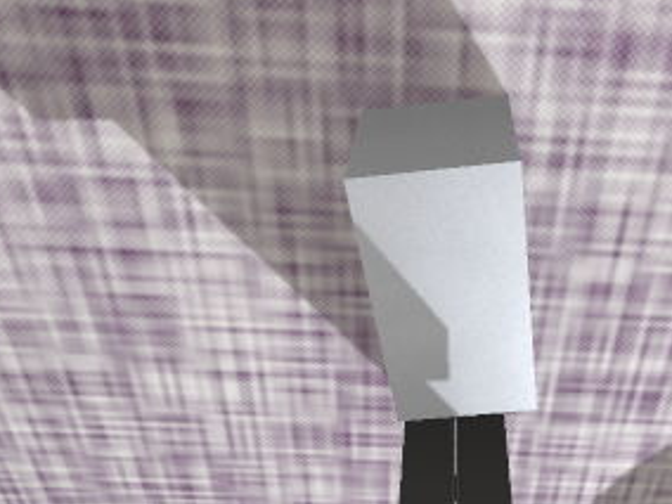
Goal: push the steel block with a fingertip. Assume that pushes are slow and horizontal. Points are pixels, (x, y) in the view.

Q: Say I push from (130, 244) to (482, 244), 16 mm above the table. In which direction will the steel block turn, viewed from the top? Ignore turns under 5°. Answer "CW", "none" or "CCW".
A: CW

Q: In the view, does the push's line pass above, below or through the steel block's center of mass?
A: Above it

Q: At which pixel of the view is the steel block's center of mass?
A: (451, 263)

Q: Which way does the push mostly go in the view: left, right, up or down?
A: right
